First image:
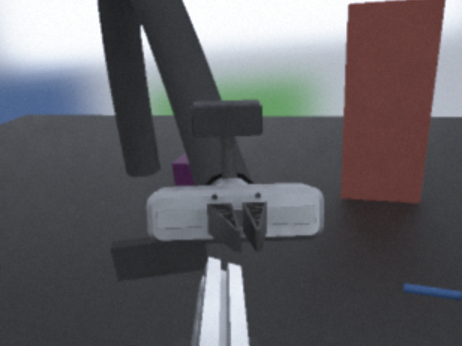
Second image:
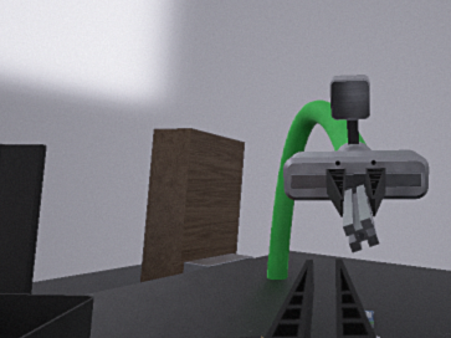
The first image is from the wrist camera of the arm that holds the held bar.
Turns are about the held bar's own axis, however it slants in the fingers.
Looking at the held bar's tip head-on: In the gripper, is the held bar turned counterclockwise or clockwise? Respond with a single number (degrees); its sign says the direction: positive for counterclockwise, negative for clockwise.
18.5

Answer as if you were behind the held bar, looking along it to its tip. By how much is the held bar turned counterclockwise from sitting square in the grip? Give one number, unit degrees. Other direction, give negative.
-18.5

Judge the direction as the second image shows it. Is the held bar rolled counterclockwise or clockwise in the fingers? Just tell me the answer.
counterclockwise

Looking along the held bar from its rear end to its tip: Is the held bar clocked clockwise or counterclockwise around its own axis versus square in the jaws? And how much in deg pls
clockwise, 18.5°
